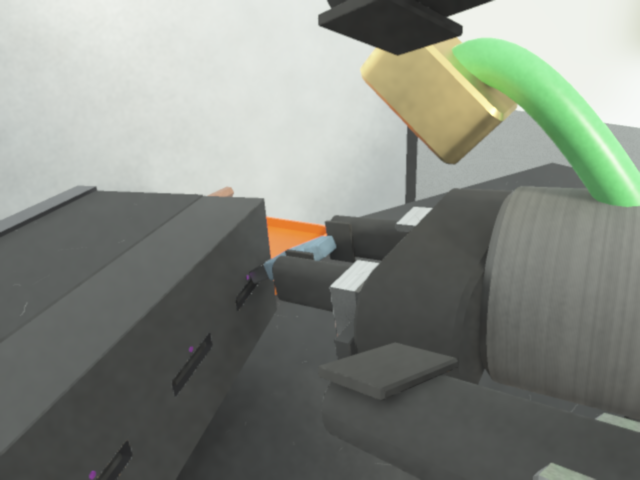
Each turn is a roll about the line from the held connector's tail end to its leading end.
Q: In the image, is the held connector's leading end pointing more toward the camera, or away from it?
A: Away
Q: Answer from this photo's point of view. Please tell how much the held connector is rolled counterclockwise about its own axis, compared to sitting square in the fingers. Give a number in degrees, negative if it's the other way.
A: -7
